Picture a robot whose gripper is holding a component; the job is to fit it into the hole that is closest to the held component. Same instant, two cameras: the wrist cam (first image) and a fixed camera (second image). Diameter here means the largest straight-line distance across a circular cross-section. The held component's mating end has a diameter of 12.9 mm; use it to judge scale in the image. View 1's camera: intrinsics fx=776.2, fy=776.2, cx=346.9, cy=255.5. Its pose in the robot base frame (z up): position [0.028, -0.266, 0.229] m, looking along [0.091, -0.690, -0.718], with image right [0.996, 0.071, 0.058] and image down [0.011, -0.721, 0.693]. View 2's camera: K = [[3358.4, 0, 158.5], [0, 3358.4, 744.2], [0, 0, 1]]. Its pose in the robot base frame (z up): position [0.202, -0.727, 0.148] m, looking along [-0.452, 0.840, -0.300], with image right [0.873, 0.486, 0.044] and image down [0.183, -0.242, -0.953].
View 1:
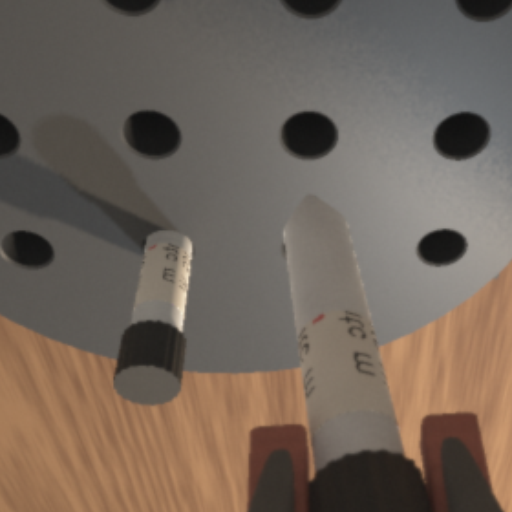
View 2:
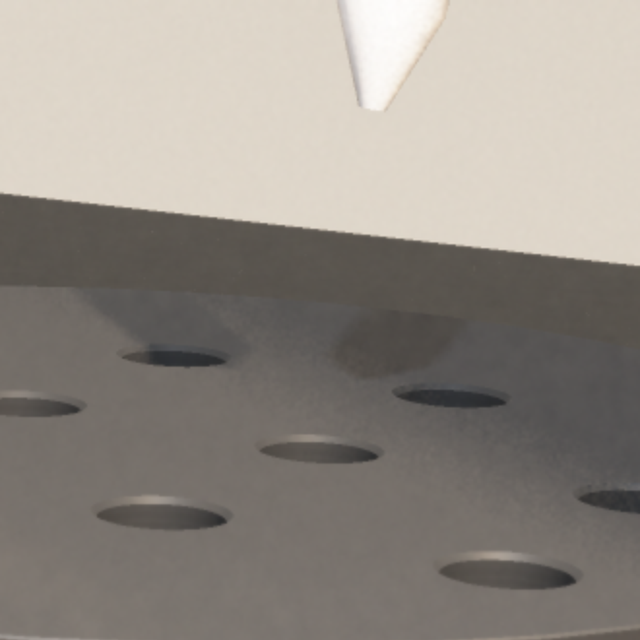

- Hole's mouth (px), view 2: x=319, y=448
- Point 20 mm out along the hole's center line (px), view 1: x=310, y=185
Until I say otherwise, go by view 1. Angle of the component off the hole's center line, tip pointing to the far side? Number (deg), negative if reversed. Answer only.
7
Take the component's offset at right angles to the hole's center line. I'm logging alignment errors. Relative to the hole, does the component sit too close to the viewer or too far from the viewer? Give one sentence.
It sits too close to the viewer.
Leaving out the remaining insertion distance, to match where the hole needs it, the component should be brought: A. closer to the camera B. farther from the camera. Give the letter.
B
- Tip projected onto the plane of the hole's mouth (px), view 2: x=351, y=433
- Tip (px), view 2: x=372, y=108
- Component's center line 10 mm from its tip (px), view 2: x=388, y=21
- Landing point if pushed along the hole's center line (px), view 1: x=306, y=100
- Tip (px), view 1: x=310, y=200
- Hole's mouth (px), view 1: x=308, y=136
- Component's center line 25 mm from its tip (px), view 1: x=324, y=274
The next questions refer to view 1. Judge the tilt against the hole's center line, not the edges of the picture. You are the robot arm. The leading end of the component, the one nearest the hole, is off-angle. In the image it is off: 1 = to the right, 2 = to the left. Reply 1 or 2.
2
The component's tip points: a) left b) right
a
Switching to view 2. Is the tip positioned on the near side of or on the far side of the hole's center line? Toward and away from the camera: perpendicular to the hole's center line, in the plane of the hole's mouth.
Far side
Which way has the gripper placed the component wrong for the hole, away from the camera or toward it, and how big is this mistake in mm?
Away from the camera, 9.8 mm.
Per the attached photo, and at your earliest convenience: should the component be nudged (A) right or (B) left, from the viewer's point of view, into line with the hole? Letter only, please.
B
